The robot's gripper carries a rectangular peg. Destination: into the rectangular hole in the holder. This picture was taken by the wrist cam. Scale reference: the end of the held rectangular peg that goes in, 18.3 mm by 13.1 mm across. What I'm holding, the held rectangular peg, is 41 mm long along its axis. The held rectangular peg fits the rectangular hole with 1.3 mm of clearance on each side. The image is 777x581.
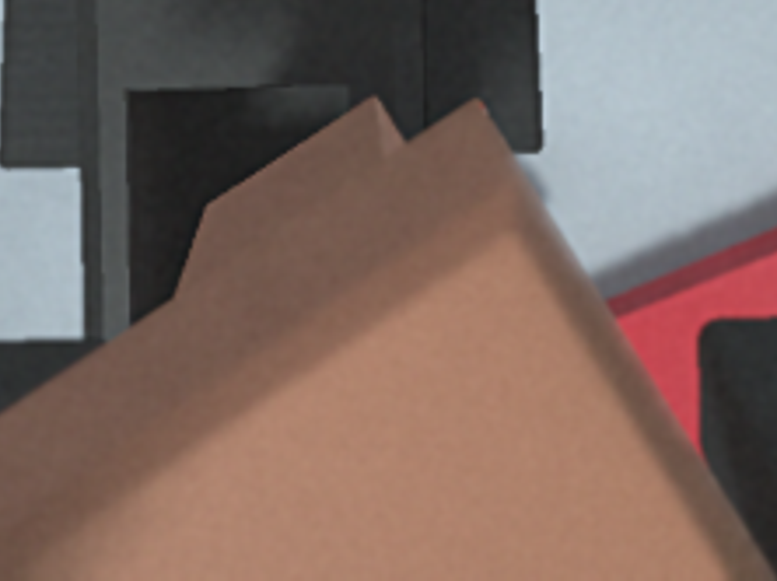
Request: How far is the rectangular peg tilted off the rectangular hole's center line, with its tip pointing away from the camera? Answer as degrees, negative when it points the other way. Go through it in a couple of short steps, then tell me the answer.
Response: If it were straight, the rectangular peg would be seen about 25° from end-on
It's seen about 20° from end-on
Its rear end leans 25 - 20 = 5° towards the camera, so its tip points away from the camera
=> 5
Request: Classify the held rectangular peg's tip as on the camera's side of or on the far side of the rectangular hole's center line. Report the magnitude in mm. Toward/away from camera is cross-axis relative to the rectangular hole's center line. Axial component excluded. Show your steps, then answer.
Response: Tip at (364, 268), rectangular hole at (241, 234)
Gap along the axis ≈ 6.2 mm
Pushed straight in, it lands at (366, 227)
Its miss has a component of 28.0 px towards the camera
Scale that way ≈ 13.97 px/mm
Offset = 28.0 / 13.97 = 2.0 mm
=> 2.0 mm to the camera's side
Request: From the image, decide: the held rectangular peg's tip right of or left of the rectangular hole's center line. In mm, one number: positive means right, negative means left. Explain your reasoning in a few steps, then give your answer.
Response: Tip at (364, 268), rectangular hole at (241, 234)
Gap along the axis ≈ 6.2 mm
Pushed straight in, it lands at (366, 227)
Its miss has a component of 121.6 px right
Scale that way ≈ 13.98 px/mm
Offset = 121.6 / 13.98 = 8.7 mm
=> 8.7
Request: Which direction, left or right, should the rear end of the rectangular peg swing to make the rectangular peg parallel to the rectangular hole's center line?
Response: Left
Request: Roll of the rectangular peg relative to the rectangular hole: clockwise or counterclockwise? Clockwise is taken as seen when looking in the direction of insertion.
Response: Counterclockwise
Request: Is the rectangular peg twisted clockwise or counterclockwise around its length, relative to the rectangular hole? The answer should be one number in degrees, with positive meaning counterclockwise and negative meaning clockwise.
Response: 31
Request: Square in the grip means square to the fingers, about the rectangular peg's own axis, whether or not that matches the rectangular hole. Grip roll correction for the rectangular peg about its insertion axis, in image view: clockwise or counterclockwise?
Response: clockwise
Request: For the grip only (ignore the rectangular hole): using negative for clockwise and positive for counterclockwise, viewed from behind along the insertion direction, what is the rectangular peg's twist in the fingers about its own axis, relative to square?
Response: 31°
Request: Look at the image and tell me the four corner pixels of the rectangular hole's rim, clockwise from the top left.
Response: (128, 92), (348, 86), (354, 376), (134, 383)
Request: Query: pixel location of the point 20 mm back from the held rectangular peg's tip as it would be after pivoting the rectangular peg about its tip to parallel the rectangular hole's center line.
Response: (353, 461)
